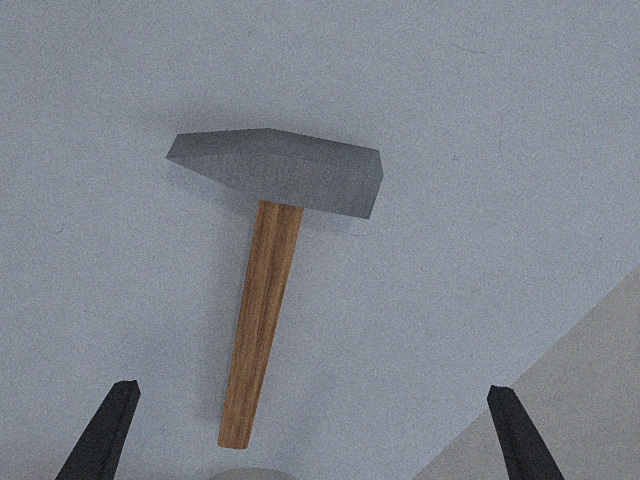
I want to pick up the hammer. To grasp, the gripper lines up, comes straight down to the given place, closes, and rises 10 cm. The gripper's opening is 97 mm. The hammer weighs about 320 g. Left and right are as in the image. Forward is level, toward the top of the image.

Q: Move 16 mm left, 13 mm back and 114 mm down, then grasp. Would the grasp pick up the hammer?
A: Yes
